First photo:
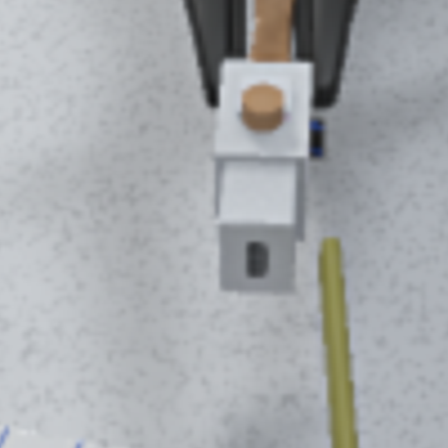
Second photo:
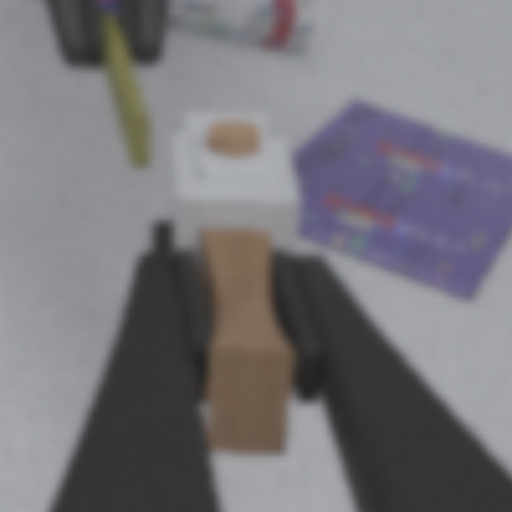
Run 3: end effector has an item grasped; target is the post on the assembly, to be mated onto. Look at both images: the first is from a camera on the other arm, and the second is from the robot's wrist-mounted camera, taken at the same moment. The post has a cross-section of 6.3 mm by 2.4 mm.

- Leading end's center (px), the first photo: (256, 260)
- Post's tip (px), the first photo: (329, 254)
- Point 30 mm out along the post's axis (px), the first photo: (315, 73)
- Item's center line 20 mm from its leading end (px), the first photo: (264, 143)
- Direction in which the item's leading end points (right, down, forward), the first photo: [-0.07, 0.77, -0.63]
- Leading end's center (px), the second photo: (221, 168)
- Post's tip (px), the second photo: (140, 142)
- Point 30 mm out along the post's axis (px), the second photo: (171, 242)
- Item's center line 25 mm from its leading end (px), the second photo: (232, 266)
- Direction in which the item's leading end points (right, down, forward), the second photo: [0.02, -0.31, 0.95]
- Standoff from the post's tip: 1.4 mm
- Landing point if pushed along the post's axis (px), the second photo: (219, 164)
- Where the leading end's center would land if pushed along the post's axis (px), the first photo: (256, 269)
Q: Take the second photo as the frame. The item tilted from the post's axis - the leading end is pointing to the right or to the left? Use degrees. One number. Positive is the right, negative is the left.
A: 6
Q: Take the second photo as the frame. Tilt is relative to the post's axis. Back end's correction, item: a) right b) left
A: a
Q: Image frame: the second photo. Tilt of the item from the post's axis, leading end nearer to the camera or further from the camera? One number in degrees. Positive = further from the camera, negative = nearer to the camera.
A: -1
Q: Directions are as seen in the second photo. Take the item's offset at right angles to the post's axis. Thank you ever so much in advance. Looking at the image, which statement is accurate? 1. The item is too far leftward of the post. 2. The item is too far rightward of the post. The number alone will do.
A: 2
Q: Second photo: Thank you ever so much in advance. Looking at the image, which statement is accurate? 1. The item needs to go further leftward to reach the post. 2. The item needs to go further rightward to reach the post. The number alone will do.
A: 1
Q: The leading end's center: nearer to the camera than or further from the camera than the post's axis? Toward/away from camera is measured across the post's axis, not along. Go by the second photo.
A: Further
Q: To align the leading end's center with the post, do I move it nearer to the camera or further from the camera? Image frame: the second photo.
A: Nearer
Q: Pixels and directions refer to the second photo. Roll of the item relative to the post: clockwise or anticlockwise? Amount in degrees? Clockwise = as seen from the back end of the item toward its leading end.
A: 3° clockwise
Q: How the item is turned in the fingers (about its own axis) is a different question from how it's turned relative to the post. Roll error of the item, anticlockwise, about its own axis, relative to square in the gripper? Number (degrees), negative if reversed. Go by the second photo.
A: 0
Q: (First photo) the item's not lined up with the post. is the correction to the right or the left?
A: to the right
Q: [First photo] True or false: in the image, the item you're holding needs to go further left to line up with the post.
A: False
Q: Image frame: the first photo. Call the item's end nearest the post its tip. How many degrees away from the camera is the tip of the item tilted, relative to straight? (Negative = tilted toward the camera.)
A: -3°
